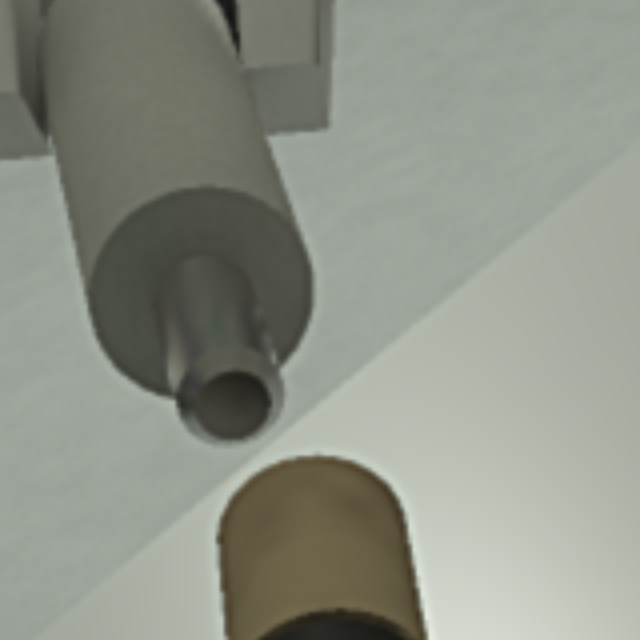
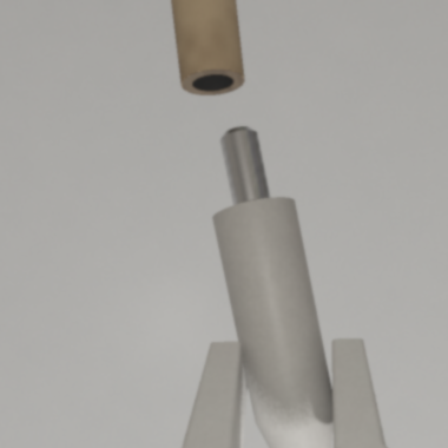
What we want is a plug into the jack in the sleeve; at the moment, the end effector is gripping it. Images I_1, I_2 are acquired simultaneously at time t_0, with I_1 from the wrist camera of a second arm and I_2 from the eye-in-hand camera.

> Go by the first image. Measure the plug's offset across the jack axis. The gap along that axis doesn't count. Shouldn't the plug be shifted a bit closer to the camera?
No

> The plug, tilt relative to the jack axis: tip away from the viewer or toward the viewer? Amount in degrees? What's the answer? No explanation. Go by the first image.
toward, 1°

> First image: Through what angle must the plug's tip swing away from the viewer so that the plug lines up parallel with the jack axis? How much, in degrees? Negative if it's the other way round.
1

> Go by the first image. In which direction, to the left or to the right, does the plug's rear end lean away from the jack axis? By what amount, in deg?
left, 5°

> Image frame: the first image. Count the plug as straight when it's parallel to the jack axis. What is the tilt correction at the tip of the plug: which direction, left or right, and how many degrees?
Left, 5°

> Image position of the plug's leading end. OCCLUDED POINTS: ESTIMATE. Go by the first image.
(233, 406)

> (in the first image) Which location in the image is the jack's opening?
(312, 539)

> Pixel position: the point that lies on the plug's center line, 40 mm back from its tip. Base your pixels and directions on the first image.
(137, 67)

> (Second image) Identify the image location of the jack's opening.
(213, 82)

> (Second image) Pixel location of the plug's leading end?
(237, 131)

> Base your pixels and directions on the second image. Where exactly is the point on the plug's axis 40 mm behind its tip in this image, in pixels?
(294, 408)

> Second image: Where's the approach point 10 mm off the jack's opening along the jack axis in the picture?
(221, 154)

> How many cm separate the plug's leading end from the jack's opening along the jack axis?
0.8 cm

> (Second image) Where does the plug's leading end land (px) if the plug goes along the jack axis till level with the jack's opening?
(231, 72)

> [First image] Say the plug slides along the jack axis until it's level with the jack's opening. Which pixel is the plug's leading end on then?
(242, 498)
